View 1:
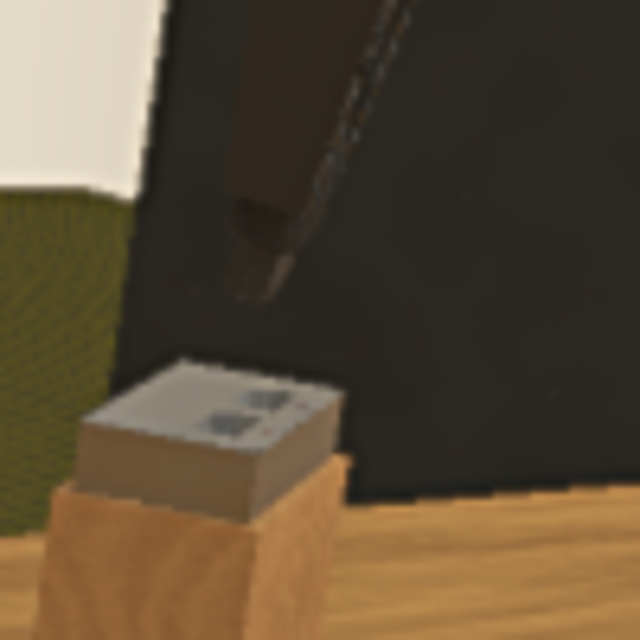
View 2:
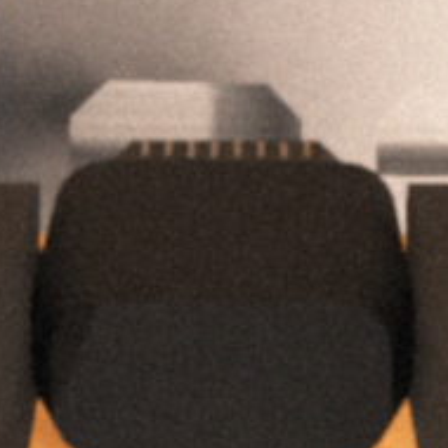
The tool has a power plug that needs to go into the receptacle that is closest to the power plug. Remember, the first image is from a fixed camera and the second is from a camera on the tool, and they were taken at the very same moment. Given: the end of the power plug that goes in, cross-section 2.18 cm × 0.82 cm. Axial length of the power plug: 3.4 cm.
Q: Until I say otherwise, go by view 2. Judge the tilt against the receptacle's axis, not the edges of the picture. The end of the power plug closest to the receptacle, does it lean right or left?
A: It leans right.
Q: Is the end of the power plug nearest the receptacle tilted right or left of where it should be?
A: right
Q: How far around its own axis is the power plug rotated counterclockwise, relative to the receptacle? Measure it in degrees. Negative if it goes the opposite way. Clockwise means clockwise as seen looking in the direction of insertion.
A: 3
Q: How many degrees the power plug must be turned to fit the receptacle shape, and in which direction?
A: 3° clockwise
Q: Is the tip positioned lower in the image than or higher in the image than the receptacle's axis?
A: Lower
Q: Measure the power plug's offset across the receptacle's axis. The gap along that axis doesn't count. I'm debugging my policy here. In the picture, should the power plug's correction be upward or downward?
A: Upward
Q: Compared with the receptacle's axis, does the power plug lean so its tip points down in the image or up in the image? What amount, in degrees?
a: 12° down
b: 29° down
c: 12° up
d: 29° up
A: c
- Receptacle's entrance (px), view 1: [227, 423]
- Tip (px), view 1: [253, 282]
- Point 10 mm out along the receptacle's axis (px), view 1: [235, 368]
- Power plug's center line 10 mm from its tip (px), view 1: [270, 231]
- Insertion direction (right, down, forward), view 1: [-0.12, 0.97, 0.21]
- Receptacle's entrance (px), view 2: [187, 128]
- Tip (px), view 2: [226, 186]
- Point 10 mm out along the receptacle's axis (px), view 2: [201, 145]
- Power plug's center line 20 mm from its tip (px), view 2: [223, 291]
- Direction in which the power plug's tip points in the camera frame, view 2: [0.01, -0.20, 0.98]
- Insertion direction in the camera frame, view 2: [-0.15, 0.00, 0.99]
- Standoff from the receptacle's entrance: 26 mm
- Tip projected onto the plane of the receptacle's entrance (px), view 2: [186, 137]
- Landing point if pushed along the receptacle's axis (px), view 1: [231, 424]
